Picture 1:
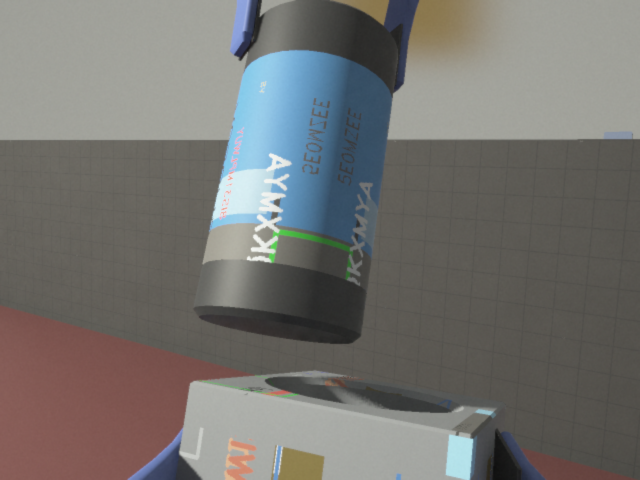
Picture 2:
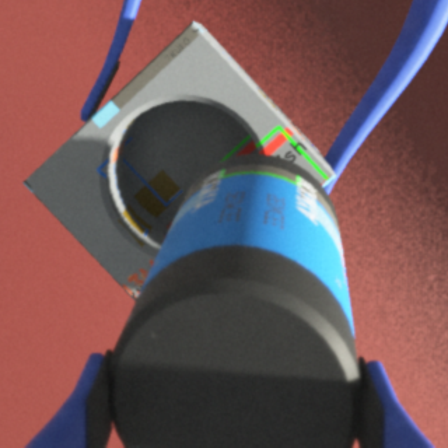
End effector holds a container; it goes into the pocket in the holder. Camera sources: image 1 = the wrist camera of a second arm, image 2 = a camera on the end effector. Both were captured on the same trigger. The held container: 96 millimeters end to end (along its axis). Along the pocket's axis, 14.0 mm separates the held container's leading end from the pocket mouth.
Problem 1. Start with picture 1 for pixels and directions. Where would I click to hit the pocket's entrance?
(362, 392)

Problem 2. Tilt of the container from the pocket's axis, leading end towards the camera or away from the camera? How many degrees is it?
7° towards

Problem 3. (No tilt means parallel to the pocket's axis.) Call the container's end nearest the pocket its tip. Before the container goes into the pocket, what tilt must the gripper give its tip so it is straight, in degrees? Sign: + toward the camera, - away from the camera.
-7°

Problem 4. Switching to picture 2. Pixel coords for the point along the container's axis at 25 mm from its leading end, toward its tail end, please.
(252, 260)

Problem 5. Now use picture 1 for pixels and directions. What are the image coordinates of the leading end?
(276, 330)

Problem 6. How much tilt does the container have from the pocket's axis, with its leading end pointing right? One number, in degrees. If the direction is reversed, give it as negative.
-2

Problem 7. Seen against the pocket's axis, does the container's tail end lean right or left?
Right

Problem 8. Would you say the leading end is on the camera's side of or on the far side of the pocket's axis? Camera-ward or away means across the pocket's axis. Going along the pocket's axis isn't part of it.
Far side

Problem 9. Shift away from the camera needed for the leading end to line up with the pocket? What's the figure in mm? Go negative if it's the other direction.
-1.7

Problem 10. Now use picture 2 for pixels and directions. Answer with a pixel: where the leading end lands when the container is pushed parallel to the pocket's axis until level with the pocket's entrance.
(256, 218)

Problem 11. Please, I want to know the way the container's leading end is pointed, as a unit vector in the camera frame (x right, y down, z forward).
[0.13, -0.20, 0.97]

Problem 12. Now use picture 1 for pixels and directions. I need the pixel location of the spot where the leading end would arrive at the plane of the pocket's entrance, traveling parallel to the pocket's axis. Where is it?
(269, 379)

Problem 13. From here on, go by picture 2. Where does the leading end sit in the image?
(257, 229)

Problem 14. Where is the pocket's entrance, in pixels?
(184, 179)
